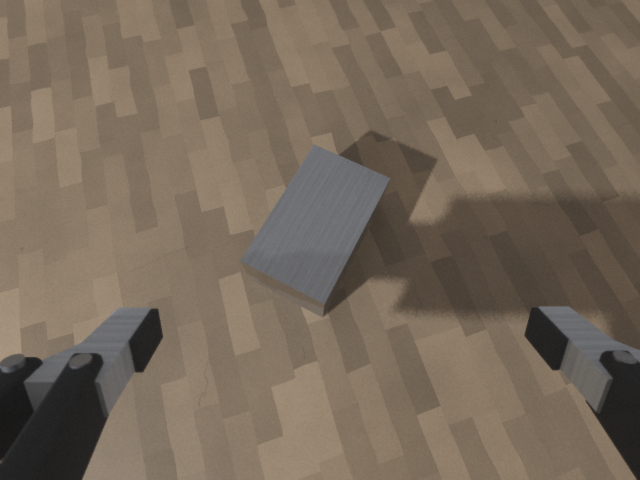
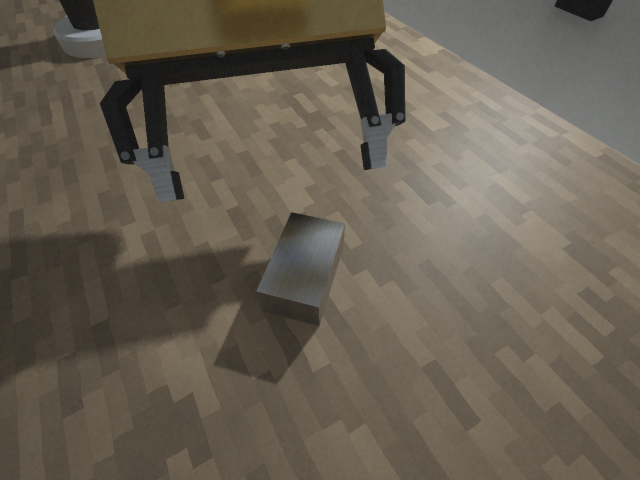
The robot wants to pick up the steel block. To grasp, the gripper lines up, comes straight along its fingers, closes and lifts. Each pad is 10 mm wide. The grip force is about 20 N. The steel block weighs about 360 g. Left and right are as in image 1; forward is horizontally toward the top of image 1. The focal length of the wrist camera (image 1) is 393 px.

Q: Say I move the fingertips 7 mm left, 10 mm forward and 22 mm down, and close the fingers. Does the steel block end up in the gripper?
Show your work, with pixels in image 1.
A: Open fingertips: (167, 306) and (470, 306)
Their height above the table: 18 mm
Way in: clear.
The fingers overlap it by 4 mm from their tips.
They meet a corner or a slope.
That's too steep for friction to hold.
Answer: No
